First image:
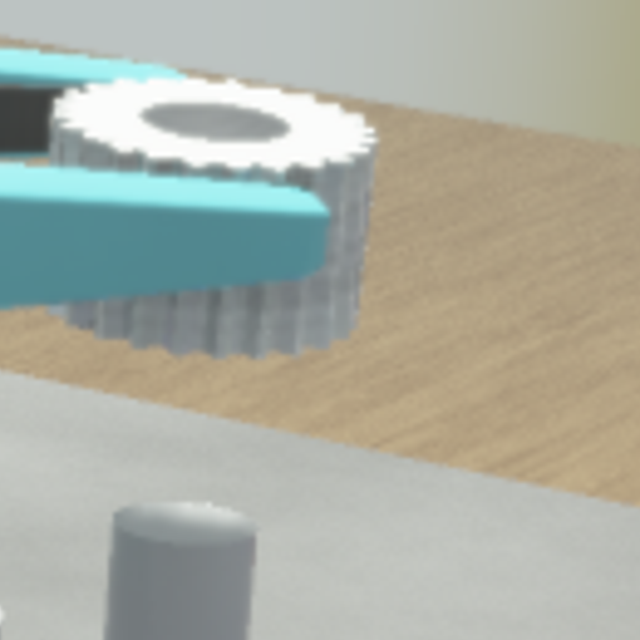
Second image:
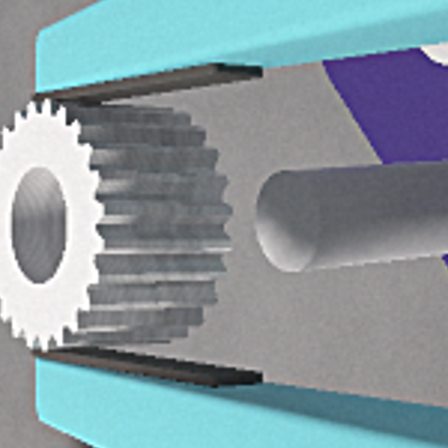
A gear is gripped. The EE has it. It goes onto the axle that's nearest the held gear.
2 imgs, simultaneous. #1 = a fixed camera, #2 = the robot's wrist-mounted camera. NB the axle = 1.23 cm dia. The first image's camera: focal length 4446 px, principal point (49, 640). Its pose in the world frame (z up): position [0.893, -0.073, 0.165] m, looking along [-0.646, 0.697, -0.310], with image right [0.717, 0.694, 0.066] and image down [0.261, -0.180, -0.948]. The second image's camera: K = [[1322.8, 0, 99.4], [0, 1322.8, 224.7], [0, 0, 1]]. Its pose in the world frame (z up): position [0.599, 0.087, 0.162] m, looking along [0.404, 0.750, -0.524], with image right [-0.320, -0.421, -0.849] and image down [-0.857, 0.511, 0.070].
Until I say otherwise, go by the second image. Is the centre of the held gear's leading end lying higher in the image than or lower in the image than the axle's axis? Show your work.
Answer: Leading end at (161, 225), axle at (287, 221)
Gap along the axis ≈ 18.9 mm
Pushed straight on, it lands at (290, 214)
Its miss has a component of 6.6 px toward the top of the picture
Scale that way ≈ 8.29 px/mm
Offset = 6.6 / 8.29 = 0.8 mm
So: Higher
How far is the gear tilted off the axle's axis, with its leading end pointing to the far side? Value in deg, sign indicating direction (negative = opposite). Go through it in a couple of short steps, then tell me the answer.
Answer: Leading end at (161, 225)
10 mm back along its center line: (85, 225)
If it were straight, that would be at (85, 231)
The difference has a component of 0.2 px to the near side
At about 4.72 px/mm, that's 0.2 / 4.72 = 0.0 mm
Its rear end leans asin(0.0 / 10) = 0° that way
So: 0
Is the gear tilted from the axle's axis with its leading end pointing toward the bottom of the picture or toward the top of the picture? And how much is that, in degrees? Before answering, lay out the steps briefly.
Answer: Leading end at (161, 225)
10 mm back along its center line: (85, 225)
If it were straight, that would be at (85, 231)
The difference has a component of 6.4 px toward the top of the picture
At about 9.18 px/mm, that's 6.4 / 9.18 = 0.7 mm
Its rear end leans asin(0.7 / 10) = 4° that way, so its leading end points toward the bottom of the picture
So: 4° down
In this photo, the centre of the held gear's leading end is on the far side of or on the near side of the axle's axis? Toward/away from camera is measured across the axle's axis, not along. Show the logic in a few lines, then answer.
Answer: The second image: leading end at (161, 225), axle at (287, 221)
The first image: leading end at (196, 307), axle at (184, 523)
Let g be the gap along the axis, d the offset away from the second image's camera, and s the offset downward in the second image
s ≈ -0.8 mm
In the second image it looks 14.1 mm out along the axis: 0.77 g + 0.64 d = 14.1
In the first image it looks -0.4 mm across the axis (right is positive): 0.93 d - 0.36 s = -0.4
Solving: g = 18.9 mm, d = -0.7 mm
So: Near side
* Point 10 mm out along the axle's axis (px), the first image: (193, 408)
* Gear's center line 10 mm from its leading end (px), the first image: (208, 191)
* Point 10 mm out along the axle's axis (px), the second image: (220, 227)
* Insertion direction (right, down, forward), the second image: [0.85, -0.07, 0.52]
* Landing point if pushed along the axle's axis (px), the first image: (179, 526)
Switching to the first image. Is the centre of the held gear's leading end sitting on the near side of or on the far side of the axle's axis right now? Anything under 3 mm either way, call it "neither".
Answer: neither
